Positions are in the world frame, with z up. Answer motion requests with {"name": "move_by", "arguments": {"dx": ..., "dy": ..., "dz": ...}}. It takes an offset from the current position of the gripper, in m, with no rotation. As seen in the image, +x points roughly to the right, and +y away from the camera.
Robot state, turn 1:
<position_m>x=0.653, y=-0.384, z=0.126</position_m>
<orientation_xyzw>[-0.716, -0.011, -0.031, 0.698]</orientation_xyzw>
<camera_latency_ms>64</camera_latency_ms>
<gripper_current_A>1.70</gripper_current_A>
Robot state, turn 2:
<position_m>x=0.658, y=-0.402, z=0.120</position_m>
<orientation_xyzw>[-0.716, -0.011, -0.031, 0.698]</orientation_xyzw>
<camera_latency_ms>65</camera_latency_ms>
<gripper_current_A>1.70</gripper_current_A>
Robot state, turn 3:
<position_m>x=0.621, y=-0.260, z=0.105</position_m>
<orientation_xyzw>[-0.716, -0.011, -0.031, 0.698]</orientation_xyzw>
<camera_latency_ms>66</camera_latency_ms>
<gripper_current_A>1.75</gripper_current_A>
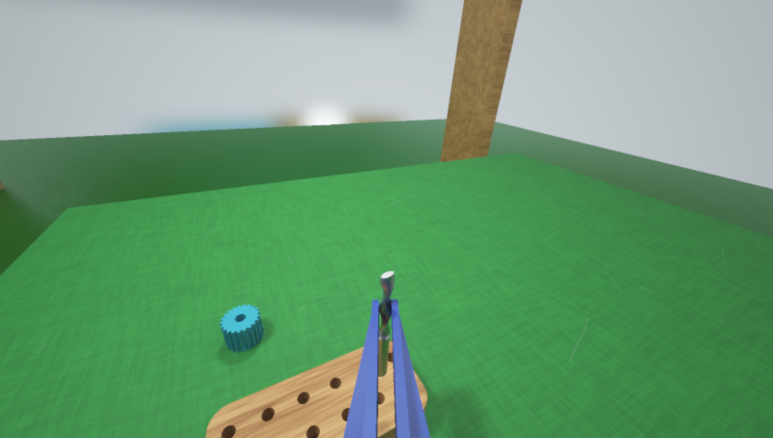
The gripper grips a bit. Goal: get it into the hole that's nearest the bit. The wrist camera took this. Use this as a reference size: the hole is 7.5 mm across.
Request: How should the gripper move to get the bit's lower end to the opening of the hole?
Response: {"name": "move_by", "arguments": {"dx": 0.000, "dy": 0.000, "dz": -0.027}}
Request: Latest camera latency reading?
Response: 66 ms
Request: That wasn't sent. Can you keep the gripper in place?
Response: {"name": "move_by", "arguments": {"dx": 0.000, "dy": 0.000, "dz": 0.000}}
